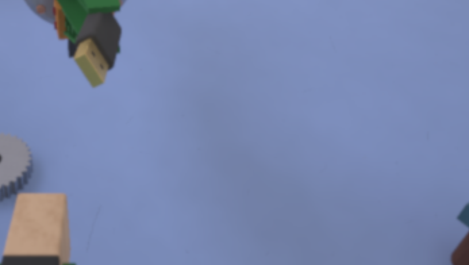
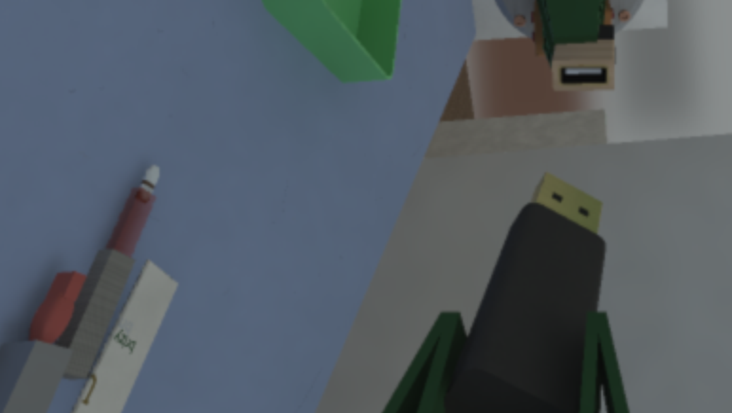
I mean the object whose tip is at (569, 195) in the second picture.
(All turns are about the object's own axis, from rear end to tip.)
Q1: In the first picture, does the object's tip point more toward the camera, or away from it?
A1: toward
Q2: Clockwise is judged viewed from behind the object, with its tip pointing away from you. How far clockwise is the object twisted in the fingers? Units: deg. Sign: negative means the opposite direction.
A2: 31
